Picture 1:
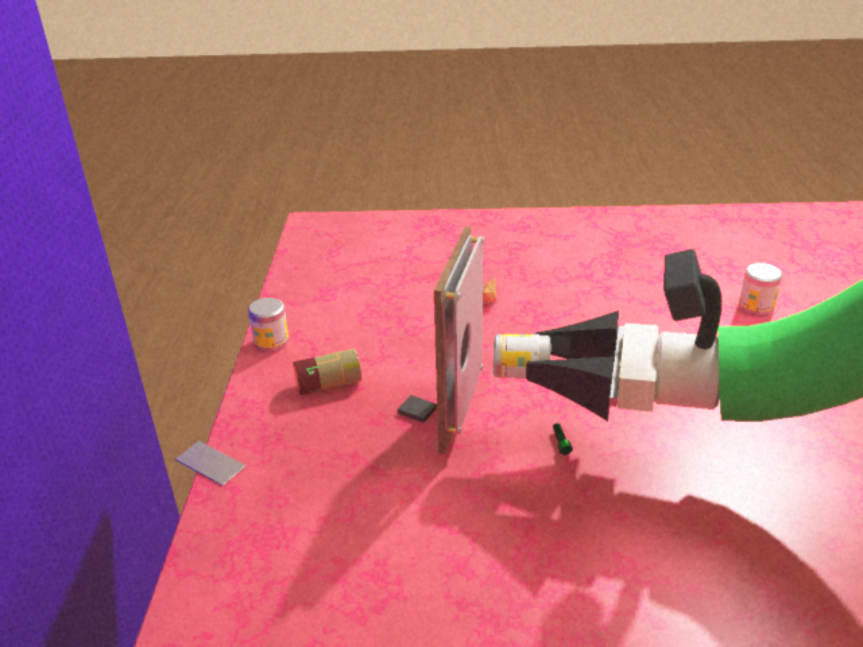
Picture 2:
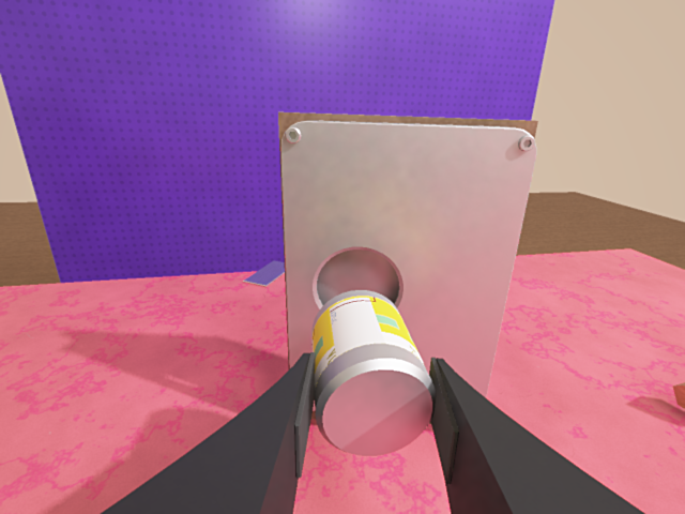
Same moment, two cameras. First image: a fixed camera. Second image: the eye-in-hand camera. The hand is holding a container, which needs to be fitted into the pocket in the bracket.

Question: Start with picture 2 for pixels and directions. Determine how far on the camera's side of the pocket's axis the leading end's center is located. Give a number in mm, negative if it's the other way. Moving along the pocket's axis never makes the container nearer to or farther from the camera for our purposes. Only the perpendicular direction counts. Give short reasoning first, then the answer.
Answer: Picture 2: leading end at [356, 328], pocket at [357, 289]
Picture 1: leading end at [493, 355], pocket at [466, 346]
Let g be the gap along the axis, d the offset away from picture 2's camera, and s the offset to the right in picture 2
s ≈ -0.1 mm
In picture 2 it looks 15.8 mm out along the axis: 0.46 g + 0.89 d = 15.8
In picture 1 it looks 24.1 mm out along the axis: 0.98 g + 0.11 d + 0.14 s = 24.1
Solving: g = 24.0 mm, d = 5.3 mm
Final answer: -5.3

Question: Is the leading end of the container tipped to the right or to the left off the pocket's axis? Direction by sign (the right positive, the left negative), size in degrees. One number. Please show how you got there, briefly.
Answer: Leading end at [356, 328]
30 mm back along its center line: [368, 377]
If it were straight, that would be at [355, 377]
The difference has a component of 13.6 px to the right
At about 2.99 px/mm, that's 13.6 / 2.99 = 4.5 mm
Its back end leans asin(4.5 / 30) = 9° that way, so its leading end points to the left
Final answer: -9

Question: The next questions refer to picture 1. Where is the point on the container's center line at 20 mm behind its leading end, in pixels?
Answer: [517, 356]

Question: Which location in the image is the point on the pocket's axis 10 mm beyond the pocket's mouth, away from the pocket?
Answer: [477, 348]

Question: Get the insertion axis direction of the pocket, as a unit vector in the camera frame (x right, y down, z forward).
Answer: [-0.97, -0.12, 0.23]

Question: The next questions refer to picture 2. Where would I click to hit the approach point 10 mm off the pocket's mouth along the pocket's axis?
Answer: [357, 299]

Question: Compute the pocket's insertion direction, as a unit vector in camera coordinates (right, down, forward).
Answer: [0.02, -0.36, 0.93]

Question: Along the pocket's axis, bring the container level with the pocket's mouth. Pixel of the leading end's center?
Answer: [357, 299]

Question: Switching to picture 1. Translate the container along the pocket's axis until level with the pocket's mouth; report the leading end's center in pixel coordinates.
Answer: [466, 352]

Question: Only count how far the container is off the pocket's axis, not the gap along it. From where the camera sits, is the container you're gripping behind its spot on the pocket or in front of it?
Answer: Behind

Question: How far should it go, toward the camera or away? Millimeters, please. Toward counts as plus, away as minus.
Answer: +3.3 mm

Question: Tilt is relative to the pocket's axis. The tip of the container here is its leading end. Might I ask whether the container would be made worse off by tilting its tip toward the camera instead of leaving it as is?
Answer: Yes

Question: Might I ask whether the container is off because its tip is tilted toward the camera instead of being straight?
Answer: Yes
